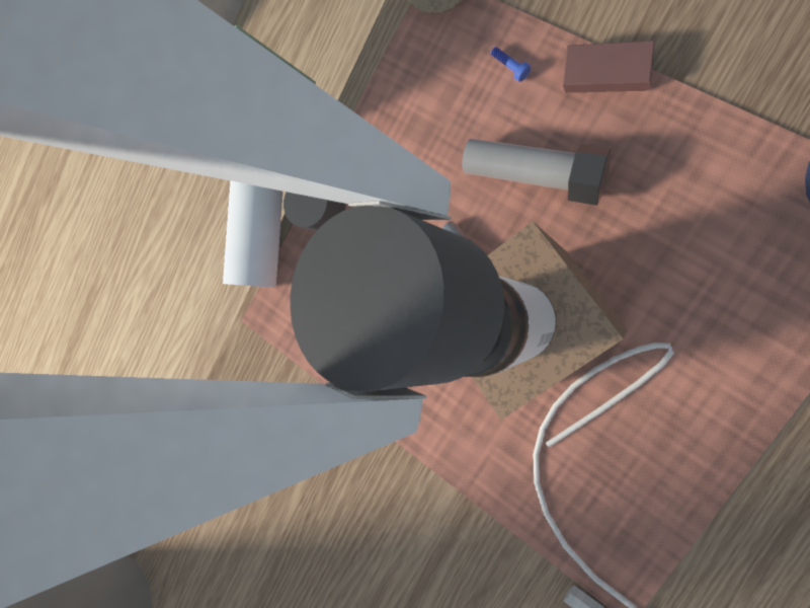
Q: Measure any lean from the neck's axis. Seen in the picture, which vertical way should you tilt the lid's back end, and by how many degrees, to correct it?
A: Down, 3.7°
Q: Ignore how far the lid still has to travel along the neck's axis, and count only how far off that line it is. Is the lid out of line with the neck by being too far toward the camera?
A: Yes
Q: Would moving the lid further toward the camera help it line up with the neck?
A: No
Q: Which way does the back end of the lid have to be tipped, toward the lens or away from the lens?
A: Toward the lens
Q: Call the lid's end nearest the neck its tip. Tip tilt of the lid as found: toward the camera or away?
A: As found, the tip is tilted 9.4° toward the camera.
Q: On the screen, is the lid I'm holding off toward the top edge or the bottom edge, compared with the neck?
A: top
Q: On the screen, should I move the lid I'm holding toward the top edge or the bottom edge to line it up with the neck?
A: bottom
